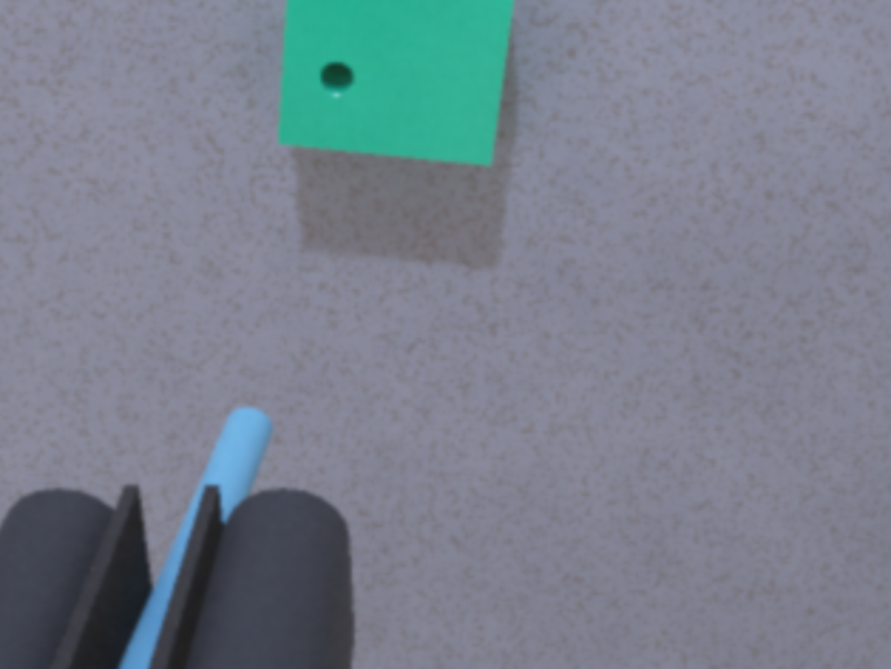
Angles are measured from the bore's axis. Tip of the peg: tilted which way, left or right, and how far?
5° to the right
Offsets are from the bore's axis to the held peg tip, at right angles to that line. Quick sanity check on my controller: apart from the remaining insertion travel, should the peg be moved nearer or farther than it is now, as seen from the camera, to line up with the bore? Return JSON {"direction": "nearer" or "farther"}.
{"direction": "nearer"}
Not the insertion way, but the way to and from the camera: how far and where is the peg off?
2.7 mm too far from the camera
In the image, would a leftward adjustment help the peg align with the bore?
Yes
